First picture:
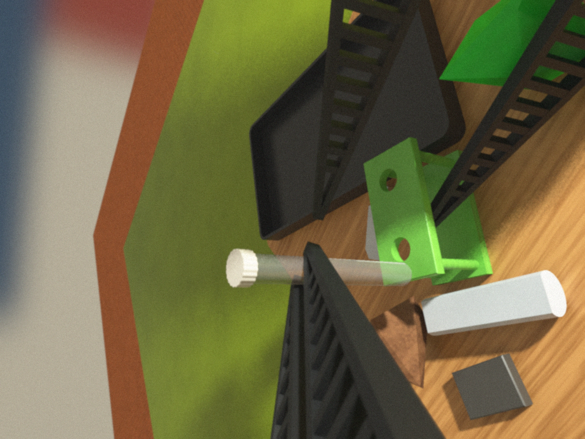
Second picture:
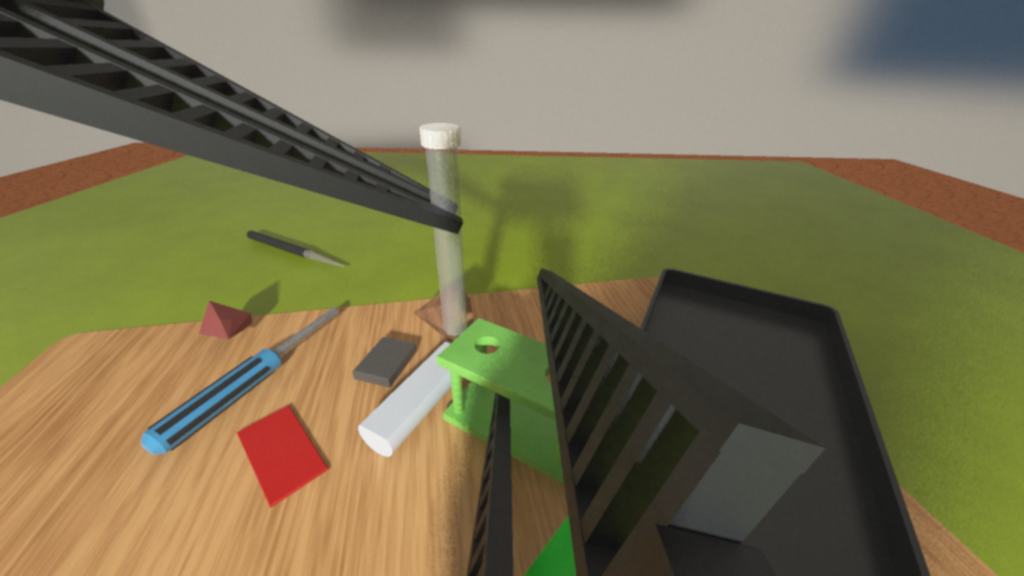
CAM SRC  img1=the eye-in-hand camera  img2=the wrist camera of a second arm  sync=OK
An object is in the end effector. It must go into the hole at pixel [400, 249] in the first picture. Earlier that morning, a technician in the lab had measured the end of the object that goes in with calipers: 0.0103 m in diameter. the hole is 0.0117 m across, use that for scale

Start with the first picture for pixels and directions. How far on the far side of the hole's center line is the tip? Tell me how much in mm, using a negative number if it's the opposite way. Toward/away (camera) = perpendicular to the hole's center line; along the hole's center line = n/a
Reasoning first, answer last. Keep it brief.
The first picture: tip at [403, 274], hole at [400, 249]
The second picture: tip at [455, 328], hole at [487, 344]
Let g be the gap along the axis, d the offset away from the first picture's camera, and s the offset downward in the first picture
s ≈ 11.4 mm
In the first picture it looks -1.6 mm out along the axis: 0.66 g + 0.75 d - 0.03 s = -1.6
In the second picture it looks -13.9 mm across the axis (right is positive): 0.74 d - 0.67 s = -13.9
Solving: g = 7.7 mm, d = -8.5 mm
Answer: -8.5
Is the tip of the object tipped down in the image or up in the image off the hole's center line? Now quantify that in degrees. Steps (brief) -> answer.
Tip at [403, 274]
50 mm back along its center line: [315, 271]
If it were straight, that would be at [314, 274]
The difference has a component of 3.1 px up in the image
At about 2.65 px/mm, that's 3.1 / 2.65 = 1.2 mm
Its tail end leans asin(1.2 / 50) = 1° that way, so its tip points down in the image
Answer: Down, 1 degree
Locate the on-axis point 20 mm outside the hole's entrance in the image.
[370, 247]
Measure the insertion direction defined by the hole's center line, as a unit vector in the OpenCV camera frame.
[0.82, 0.08, 0.56]
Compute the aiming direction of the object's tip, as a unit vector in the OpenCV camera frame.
[0.82, 0.10, 0.57]
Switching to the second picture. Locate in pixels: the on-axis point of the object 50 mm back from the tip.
[447, 225]
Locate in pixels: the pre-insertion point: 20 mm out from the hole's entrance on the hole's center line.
[486, 309]
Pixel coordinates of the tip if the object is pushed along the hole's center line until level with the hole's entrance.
[456, 342]
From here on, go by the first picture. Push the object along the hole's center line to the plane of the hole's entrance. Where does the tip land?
[414, 274]
